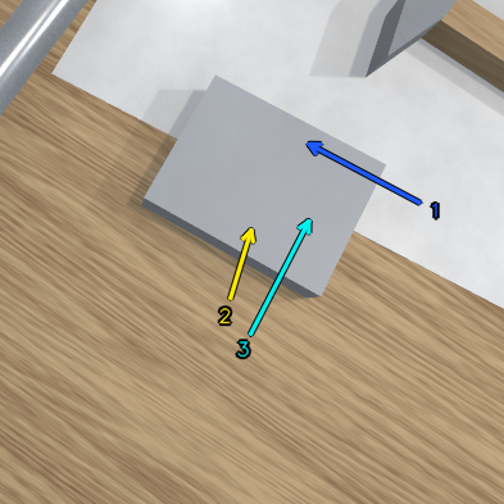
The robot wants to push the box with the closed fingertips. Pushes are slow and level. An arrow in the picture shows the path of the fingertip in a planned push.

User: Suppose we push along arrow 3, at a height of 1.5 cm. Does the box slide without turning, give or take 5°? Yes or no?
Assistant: No
